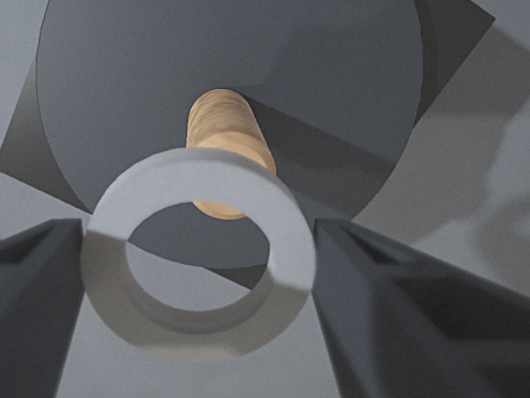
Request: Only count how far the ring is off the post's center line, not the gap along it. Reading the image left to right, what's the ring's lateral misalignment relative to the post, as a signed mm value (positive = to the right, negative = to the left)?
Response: -6.4 mm
